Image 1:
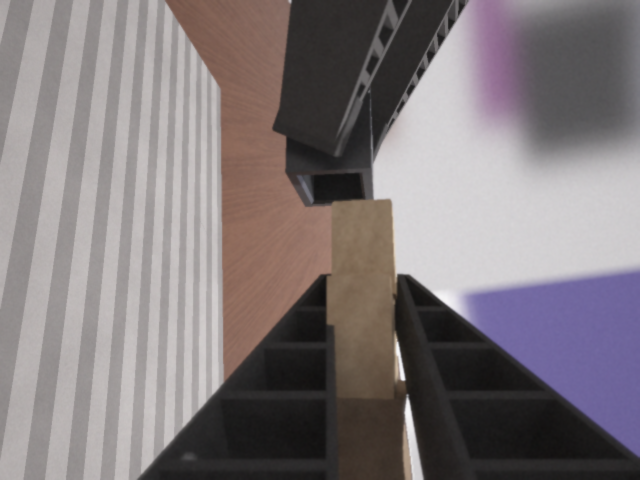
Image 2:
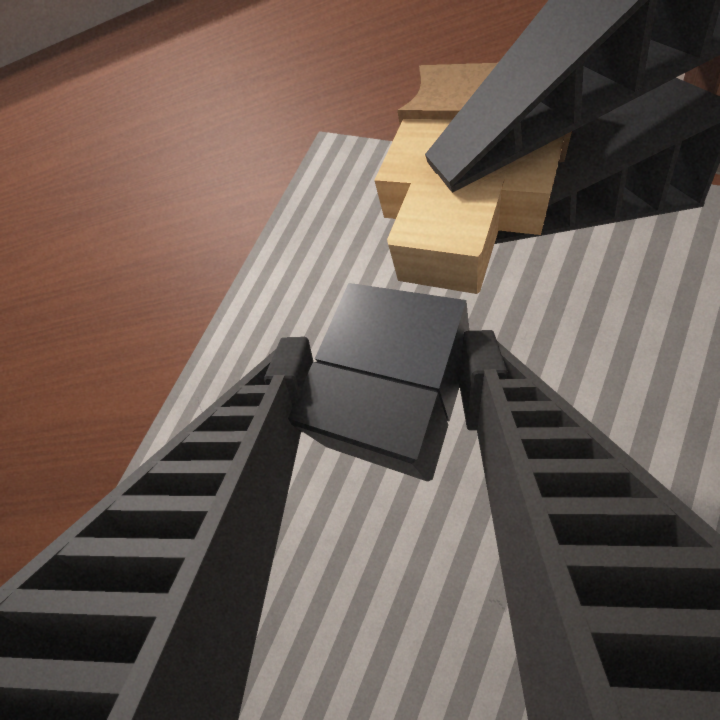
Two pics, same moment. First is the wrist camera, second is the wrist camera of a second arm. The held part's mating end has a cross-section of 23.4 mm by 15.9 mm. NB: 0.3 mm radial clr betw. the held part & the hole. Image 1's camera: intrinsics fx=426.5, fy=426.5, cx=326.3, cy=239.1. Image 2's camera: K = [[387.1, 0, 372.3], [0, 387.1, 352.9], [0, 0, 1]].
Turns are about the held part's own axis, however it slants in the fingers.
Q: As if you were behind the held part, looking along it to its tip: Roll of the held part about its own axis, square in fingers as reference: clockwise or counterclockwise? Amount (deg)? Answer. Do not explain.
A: Counterclockwise, 10.3°
